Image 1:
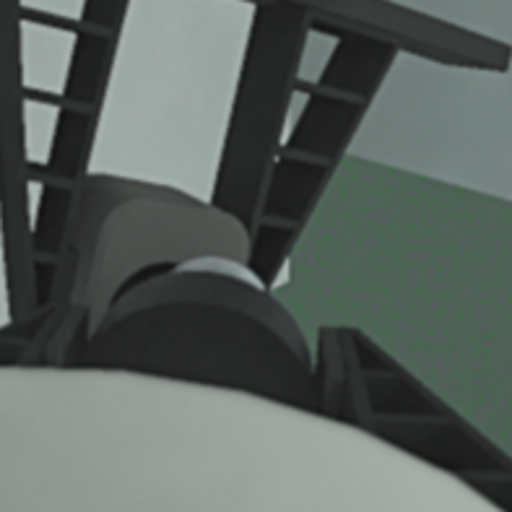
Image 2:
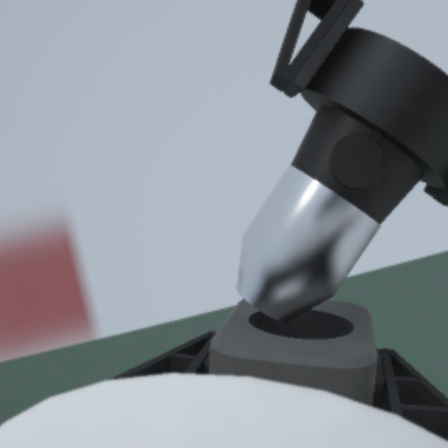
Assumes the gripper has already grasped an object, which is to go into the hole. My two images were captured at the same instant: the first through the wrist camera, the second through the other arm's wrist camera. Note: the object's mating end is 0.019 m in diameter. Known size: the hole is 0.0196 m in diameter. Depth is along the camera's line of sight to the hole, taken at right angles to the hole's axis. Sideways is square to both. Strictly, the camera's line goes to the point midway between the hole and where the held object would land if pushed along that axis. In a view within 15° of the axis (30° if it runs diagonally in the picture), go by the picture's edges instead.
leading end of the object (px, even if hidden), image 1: (214, 299)
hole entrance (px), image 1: (160, 317)
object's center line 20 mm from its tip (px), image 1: (206, 341)
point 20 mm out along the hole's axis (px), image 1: (212, 360)
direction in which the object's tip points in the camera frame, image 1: [0.02, -0.16, 0.99]
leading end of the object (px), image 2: (261, 305)
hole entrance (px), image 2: (301, 322)
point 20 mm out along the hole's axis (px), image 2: (310, 214)
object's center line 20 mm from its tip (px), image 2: (325, 209)
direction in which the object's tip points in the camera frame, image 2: [-0.56, 0.83, 0.04]
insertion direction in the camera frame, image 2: [-0.09, 0.98, 0.15]
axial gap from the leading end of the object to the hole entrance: 4 mm
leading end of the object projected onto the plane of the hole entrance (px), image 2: (260, 326)
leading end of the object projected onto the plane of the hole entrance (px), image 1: (204, 292)
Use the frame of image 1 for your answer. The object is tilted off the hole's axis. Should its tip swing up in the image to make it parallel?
no
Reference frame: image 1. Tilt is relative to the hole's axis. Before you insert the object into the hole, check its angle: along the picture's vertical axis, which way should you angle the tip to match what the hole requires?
Down
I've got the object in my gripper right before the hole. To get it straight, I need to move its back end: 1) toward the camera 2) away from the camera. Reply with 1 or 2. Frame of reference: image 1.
2
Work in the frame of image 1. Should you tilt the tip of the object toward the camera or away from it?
toward
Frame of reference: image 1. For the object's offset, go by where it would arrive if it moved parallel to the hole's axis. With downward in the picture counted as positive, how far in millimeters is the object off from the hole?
-8 mm
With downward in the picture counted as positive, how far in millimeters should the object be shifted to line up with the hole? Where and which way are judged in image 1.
+8 mm
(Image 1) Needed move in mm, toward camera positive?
4 mm
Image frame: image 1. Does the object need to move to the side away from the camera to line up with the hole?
No
